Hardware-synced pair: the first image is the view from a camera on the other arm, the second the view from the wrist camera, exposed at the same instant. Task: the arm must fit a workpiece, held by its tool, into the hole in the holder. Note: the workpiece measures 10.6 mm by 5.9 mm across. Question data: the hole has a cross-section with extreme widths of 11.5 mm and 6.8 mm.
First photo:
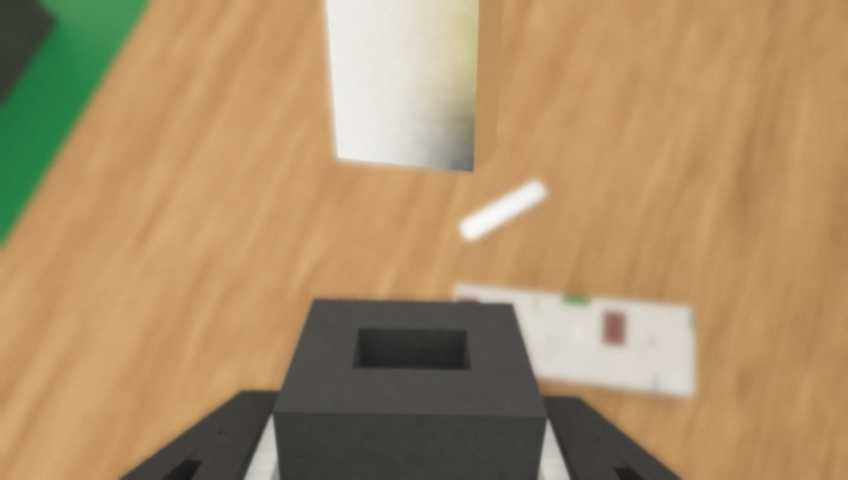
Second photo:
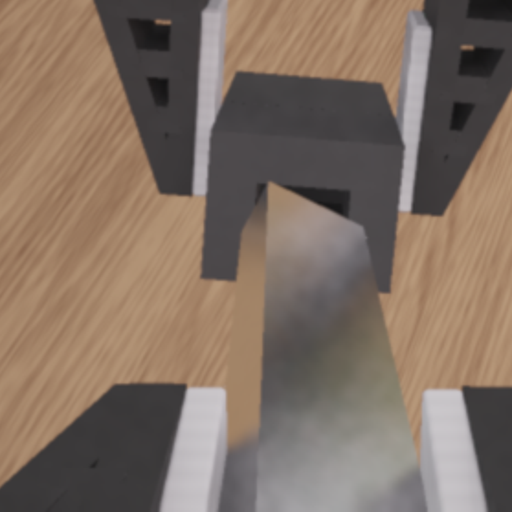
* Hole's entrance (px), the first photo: [412, 347]
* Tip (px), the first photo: [418, 155]
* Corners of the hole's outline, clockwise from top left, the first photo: [359, 327], [466, 330], [471, 370], [351, 368]
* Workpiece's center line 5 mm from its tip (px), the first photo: [417, 87]
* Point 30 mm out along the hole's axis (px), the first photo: [419, 33]
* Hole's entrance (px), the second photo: [301, 213]
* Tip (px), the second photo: [302, 229]
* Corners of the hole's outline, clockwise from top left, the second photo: [256, 182], [351, 190], [346, 243], [252, 236]
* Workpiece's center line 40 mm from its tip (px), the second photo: [317, 462]
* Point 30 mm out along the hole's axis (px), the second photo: [297, 316]
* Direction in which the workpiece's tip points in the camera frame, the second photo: [-0.04, -0.19, 0.98]
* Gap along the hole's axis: 21.7 mm
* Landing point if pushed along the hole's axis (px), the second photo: [304, 169]
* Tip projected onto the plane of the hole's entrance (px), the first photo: [412, 384]

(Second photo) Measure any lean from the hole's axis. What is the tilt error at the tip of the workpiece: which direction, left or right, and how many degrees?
Left, 2°

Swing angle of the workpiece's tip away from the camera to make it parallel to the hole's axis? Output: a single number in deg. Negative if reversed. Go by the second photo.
+1

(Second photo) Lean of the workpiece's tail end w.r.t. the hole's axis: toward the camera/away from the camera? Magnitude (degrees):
Away, 1°

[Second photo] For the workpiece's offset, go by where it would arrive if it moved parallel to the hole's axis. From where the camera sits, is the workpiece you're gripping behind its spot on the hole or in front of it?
In front

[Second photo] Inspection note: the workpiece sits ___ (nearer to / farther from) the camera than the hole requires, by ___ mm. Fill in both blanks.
Nearer to, 5.6 mm

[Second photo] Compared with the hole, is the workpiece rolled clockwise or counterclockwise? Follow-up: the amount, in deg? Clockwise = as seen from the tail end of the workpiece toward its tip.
Clockwise, 23°

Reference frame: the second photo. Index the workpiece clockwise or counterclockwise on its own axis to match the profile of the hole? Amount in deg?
Counterclockwise, 23°

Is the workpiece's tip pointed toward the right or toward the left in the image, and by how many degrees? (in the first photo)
Toward the right, 2°

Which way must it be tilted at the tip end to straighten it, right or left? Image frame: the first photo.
left
